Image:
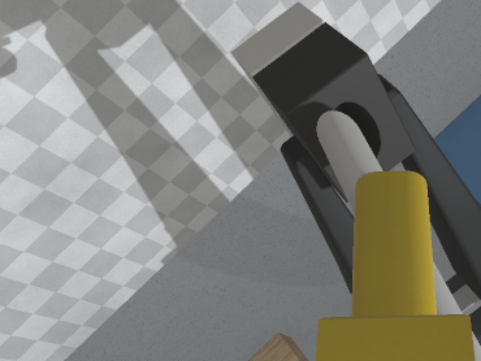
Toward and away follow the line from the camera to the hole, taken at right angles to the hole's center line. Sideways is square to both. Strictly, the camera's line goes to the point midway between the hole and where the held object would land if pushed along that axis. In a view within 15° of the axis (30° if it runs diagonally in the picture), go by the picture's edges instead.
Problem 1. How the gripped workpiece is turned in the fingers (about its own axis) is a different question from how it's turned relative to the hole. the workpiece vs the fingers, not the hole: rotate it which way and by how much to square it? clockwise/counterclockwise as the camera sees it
clockwise, 22°
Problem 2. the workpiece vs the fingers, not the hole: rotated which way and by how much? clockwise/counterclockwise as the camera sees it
counterclockwise, 22°
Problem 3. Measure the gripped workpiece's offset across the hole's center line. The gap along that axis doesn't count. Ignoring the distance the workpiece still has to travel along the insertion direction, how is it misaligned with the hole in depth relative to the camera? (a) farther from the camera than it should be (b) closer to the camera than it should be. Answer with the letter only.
b
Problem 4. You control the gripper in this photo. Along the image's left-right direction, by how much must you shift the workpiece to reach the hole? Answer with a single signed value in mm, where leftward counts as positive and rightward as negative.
-3 mm
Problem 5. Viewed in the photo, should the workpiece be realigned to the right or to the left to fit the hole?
Right
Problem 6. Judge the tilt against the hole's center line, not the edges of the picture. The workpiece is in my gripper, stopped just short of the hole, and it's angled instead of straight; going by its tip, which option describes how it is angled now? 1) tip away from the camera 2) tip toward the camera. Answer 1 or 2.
2
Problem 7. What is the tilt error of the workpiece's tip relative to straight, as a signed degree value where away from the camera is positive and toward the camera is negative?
-4°
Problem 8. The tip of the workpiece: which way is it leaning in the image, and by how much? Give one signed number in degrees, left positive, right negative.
-11°
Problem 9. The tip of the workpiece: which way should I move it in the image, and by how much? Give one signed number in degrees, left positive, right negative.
11°
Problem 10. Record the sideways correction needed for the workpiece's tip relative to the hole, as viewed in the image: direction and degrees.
Left, 11°
